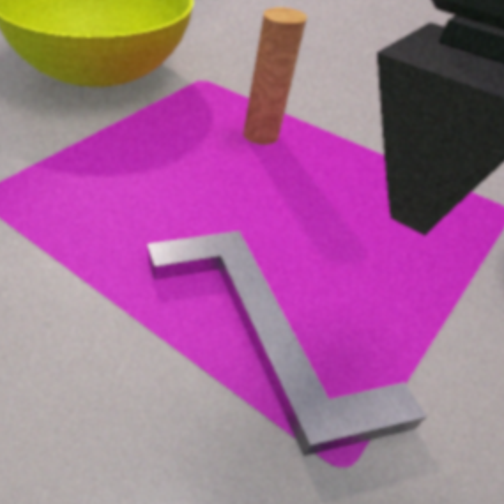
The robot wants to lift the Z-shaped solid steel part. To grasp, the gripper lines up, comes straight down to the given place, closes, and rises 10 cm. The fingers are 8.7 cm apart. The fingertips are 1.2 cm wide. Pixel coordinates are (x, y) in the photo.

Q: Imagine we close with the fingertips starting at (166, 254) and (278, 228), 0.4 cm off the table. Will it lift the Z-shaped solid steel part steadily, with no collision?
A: No
